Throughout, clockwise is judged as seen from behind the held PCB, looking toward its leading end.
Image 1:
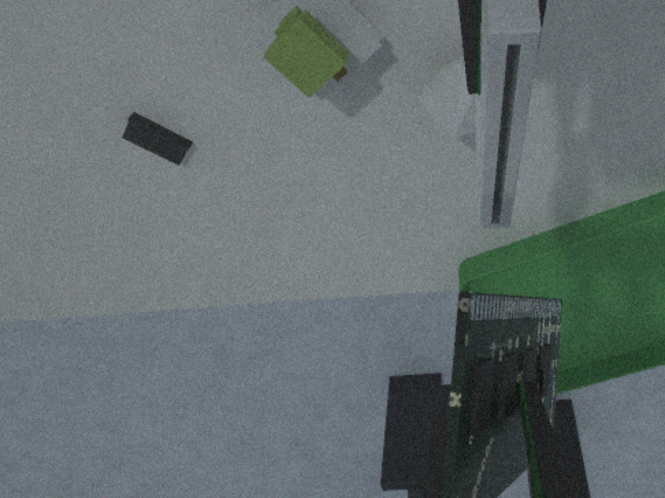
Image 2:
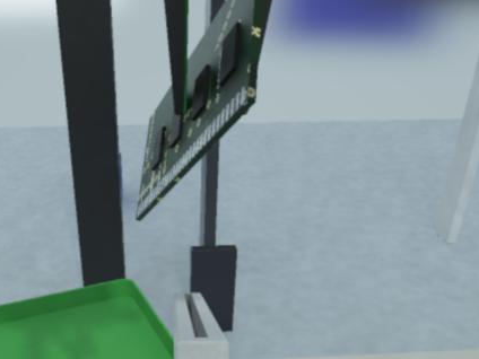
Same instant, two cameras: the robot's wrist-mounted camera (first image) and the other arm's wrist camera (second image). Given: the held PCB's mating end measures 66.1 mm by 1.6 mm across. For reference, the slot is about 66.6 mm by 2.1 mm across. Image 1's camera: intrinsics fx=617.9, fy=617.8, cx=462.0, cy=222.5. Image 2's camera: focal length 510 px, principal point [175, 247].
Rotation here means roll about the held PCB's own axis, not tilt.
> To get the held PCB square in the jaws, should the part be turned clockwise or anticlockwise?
Clockwise
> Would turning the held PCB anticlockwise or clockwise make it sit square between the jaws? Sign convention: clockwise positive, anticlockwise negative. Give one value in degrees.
21
